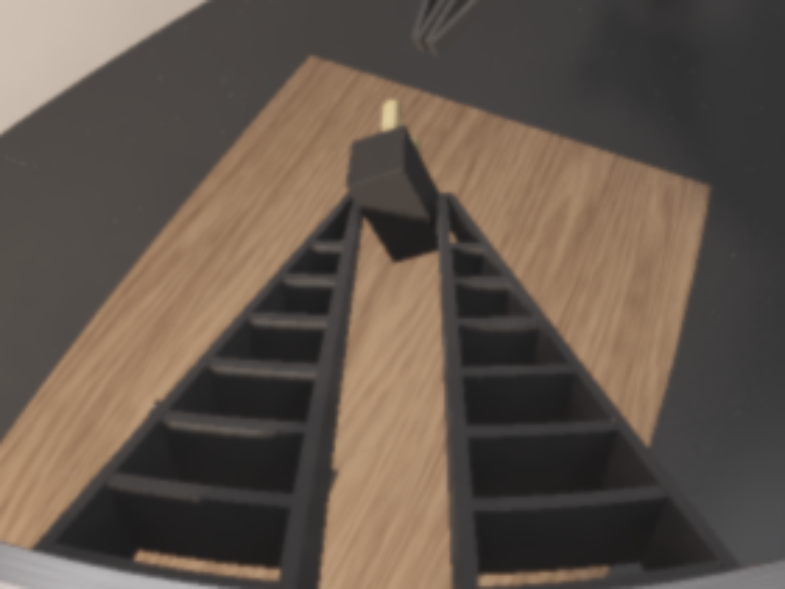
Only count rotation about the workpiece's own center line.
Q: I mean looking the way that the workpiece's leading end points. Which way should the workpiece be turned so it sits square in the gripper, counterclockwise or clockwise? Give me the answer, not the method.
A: Clockwise
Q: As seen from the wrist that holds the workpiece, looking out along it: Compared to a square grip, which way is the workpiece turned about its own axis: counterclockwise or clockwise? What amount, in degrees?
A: Counterclockwise, 23°
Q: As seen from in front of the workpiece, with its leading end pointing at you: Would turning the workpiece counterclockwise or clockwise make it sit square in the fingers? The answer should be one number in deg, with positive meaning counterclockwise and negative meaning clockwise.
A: +23
